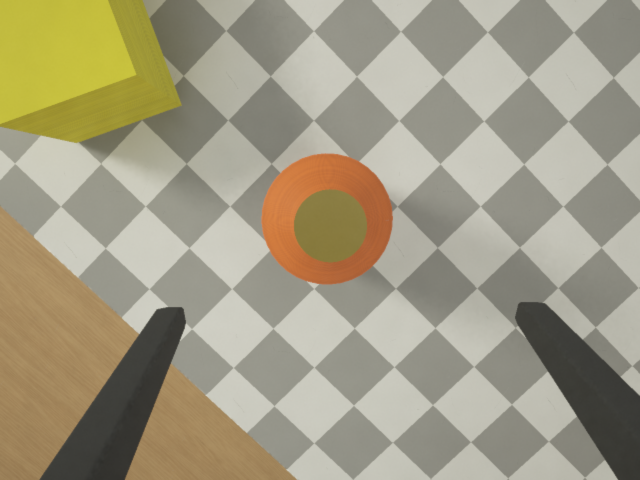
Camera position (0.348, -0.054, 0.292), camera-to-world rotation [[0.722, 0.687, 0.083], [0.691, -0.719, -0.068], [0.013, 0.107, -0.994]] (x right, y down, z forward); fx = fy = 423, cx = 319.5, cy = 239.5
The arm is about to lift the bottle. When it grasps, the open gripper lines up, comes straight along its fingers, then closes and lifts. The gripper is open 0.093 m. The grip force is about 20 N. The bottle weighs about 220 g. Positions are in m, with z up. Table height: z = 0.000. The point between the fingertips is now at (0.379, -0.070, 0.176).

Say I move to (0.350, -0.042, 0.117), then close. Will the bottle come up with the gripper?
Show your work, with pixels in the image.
Open fingertips: (222, 178) and (449, 175)
Their height above the table: 0.117 m
Way in: clear.
The fingers overlap it by 0.016 m from their tips.
They only catch its edge, so the first finger pushes it aside.
Answer: No.

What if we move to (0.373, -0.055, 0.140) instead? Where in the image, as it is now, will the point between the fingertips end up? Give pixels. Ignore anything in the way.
(360, 244)

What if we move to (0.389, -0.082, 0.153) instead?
(343, 337)

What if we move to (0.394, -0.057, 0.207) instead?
(460, 360)

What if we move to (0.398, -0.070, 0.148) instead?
(383, 328)

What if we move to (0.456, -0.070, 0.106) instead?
(458, 384)

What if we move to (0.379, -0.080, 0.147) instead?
(324, 310)
